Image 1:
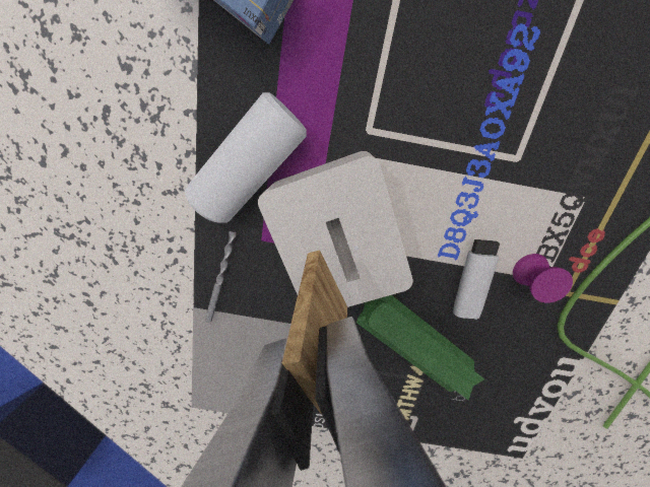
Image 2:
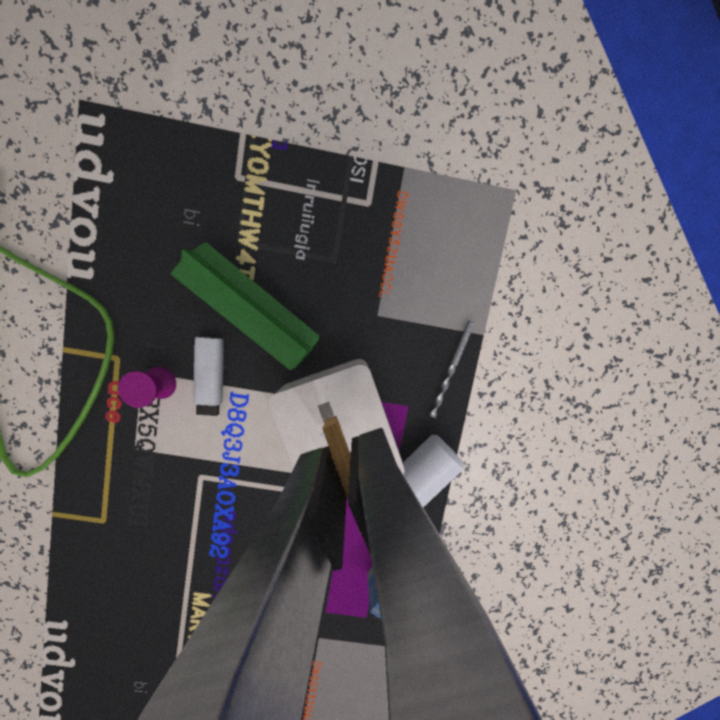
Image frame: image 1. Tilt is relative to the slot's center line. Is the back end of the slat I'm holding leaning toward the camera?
No.
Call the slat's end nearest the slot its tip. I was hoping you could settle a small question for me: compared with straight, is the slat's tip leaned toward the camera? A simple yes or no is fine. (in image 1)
Yes
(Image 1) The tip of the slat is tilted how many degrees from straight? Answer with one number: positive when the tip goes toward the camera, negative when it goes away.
+15°
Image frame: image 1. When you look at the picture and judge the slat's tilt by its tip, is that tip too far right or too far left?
The tip is too far right.
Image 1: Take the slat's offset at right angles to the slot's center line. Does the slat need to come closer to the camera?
Yes.
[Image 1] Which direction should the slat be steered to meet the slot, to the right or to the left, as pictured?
It should be steered to the right.
